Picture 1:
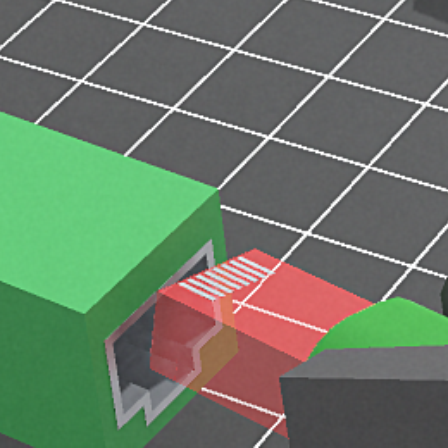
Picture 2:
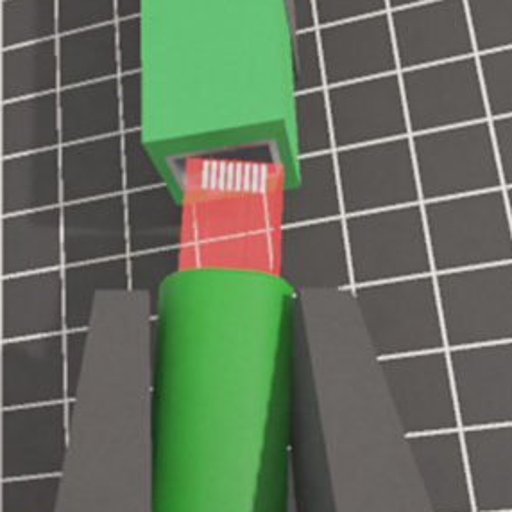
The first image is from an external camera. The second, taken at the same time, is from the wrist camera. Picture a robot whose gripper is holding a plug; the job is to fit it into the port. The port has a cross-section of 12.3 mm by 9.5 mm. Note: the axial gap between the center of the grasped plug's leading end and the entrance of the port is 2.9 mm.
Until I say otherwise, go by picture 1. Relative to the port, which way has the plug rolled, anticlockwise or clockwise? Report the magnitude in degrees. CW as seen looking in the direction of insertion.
Clockwise, 17 degrees

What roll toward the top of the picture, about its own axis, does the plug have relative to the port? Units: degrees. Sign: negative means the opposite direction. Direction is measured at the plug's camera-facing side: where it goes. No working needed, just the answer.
17

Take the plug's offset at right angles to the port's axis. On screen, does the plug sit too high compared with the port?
Yes

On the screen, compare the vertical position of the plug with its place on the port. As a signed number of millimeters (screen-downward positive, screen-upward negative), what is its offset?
-3 mm

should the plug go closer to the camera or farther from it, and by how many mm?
farther from the camera, 1 mm

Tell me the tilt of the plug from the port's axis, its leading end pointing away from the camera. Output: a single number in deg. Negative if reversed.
3

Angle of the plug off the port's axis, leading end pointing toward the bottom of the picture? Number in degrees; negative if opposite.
-4

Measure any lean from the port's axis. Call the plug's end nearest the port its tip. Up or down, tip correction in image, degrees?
Down 4°
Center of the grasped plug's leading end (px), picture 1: x=200, y=306
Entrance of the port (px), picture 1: x=164, y=333
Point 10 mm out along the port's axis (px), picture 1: x=269, y=374
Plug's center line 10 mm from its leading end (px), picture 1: x=300, y=354
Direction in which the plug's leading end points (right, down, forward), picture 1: [-0.77, -0.29, 0.57]
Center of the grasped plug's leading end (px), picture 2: x=232, y=173
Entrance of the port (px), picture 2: x=225, y=166
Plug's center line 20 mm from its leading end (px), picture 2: x=224, y=326
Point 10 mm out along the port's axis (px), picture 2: x=228, y=236
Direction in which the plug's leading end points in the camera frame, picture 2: [0.07, -0.97, 0.25]
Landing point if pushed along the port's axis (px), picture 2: x=231, y=152
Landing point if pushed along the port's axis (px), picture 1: x=171, y=295
